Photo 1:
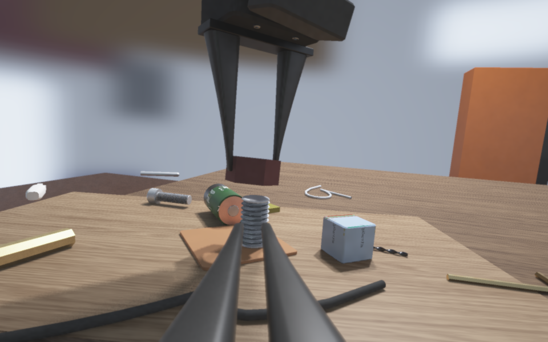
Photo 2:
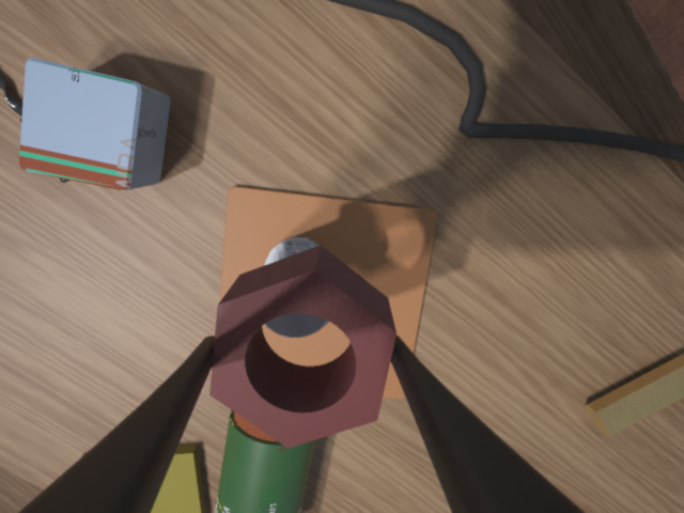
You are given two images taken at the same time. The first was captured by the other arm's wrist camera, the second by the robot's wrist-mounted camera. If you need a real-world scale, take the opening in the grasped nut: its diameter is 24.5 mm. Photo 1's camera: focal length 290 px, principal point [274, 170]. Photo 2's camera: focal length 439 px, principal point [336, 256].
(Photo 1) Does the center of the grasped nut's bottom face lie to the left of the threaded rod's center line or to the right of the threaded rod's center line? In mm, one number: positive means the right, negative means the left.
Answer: -4.1
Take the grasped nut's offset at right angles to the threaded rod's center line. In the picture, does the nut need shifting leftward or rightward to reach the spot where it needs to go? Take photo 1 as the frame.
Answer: It needs shifting rightward.
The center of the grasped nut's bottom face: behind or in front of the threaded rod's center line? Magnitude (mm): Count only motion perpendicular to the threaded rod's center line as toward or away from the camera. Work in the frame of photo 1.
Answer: in front, 0.3 mm
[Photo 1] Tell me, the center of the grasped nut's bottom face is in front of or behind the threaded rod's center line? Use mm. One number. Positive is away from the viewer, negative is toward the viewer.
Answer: -0.3
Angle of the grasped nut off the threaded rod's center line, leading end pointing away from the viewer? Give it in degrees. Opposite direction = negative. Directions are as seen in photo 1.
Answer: -6
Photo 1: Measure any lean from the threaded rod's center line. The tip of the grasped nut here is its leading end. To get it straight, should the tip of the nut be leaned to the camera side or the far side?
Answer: Lean it 6° to the far side.
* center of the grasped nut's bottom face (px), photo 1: [251, 182]
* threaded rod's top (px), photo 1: [255, 197]
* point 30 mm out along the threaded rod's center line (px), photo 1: [257, 161]
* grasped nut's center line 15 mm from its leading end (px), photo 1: [253, 164]
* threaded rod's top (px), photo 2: [295, 302]
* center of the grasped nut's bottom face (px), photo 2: [308, 324]
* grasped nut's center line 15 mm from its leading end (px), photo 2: [302, 352]
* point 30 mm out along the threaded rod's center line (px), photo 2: [292, 345]
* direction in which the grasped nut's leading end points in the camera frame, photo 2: [0.02, -0.28, 0.96]
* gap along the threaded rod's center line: 12.6 mm
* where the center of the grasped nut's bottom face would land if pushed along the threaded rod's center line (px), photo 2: [307, 308]
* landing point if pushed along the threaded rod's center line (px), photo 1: [250, 197]
